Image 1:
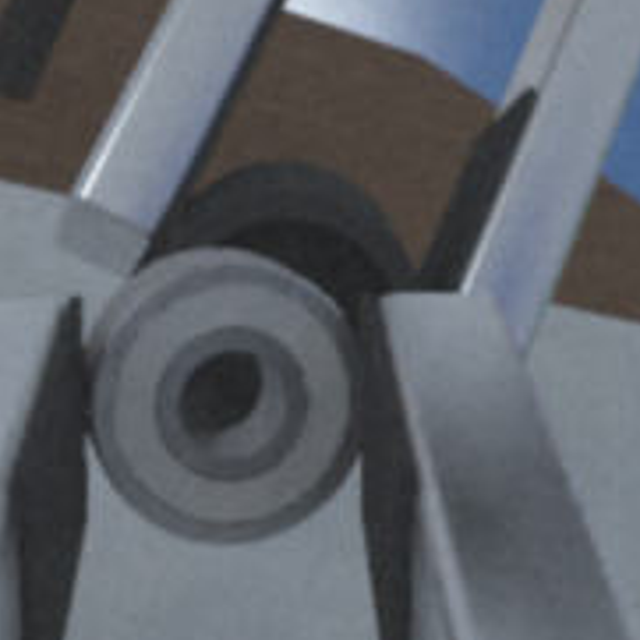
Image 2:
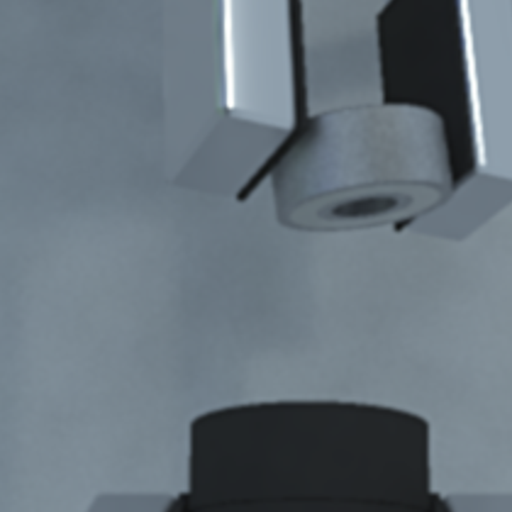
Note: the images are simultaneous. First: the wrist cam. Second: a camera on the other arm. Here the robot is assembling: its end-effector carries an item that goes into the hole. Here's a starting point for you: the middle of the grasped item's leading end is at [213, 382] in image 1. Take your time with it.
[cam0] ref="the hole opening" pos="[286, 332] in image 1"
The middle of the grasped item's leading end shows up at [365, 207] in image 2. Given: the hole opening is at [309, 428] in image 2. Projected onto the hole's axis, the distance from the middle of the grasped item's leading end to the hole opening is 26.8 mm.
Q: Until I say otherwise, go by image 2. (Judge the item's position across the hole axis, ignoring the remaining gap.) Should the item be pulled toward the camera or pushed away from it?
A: pulled
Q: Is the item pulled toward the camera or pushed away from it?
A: pushed
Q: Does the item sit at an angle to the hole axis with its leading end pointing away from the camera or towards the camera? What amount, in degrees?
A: Away, 7°
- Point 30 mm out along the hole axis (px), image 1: [294, 413]
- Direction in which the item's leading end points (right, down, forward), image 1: [-0.18, -0.03, 0.98]
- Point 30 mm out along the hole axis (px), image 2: [311, 177]
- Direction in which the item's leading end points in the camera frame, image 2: [0.14, 0.98, -0.13]
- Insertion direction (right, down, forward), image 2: [0.00, 0.97, -0.26]
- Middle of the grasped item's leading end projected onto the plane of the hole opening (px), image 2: [366, 430]
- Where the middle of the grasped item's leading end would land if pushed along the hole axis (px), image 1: [218, 314]
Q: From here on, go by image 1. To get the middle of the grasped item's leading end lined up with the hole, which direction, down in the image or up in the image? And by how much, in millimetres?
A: Down, 1.7 mm
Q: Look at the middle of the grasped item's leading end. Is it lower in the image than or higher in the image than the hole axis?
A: Higher
